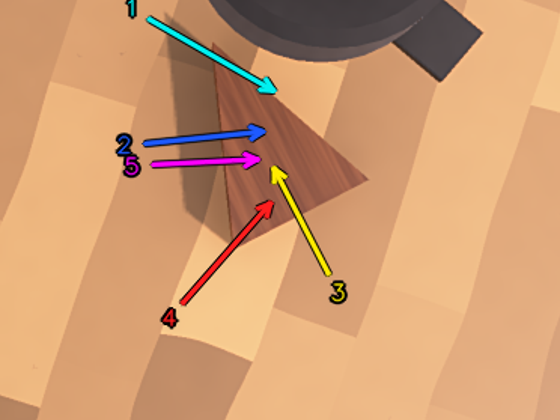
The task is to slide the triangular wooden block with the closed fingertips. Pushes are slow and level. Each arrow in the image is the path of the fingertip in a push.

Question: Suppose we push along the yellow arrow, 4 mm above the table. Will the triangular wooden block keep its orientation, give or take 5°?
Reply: Yes

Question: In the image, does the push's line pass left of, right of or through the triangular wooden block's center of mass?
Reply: Through it

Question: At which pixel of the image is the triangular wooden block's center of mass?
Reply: [269, 158]

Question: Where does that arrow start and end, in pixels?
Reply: From [328, 273] to [274, 168]
